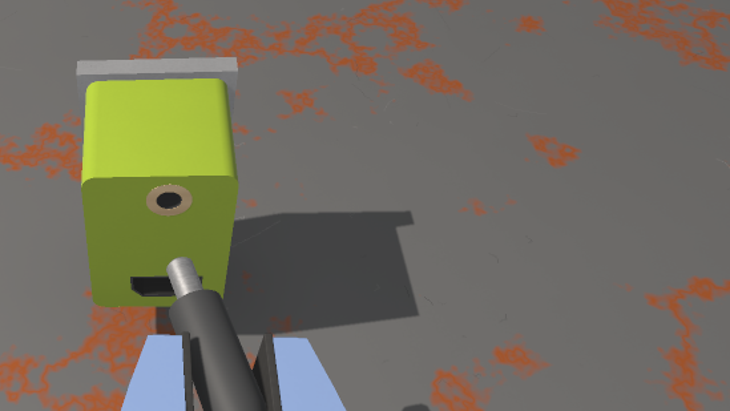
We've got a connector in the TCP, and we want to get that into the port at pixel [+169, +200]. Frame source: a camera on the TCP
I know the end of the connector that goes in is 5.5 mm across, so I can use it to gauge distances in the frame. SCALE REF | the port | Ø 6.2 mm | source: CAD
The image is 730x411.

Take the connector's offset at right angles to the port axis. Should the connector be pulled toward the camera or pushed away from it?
pushed
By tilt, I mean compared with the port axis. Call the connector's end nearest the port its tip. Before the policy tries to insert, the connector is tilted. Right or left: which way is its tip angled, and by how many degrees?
Left, 15 degrees
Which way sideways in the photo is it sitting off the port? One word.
right
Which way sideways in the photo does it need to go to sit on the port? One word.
left
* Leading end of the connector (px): [178, 263]
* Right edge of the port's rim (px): [181, 199]
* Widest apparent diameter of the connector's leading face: 19 px
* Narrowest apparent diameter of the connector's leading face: 11 px
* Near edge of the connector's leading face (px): [178, 257]
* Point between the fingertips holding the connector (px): [221, 352]
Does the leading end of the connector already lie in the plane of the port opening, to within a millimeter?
No
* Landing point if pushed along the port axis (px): [173, 157]
